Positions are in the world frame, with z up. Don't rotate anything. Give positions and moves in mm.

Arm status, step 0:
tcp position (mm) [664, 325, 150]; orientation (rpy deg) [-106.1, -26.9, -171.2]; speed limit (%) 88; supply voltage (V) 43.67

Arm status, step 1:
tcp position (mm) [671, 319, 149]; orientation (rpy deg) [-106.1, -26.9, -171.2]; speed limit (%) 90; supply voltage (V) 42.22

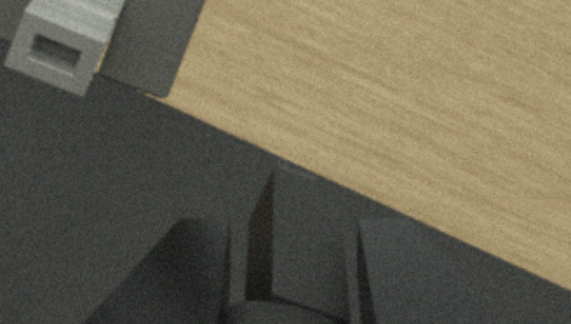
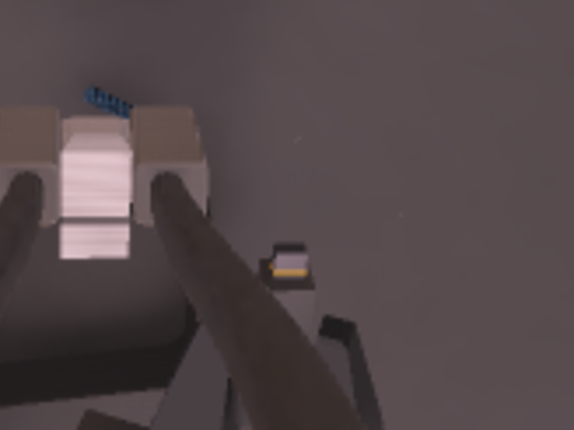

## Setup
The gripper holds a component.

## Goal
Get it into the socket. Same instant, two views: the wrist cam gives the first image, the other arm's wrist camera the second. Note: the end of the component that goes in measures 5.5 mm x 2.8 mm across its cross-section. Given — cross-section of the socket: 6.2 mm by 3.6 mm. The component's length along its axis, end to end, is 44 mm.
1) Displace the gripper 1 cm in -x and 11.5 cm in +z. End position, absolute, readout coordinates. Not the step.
[661, 319, 264]

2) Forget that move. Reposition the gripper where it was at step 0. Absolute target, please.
[664, 325, 150]
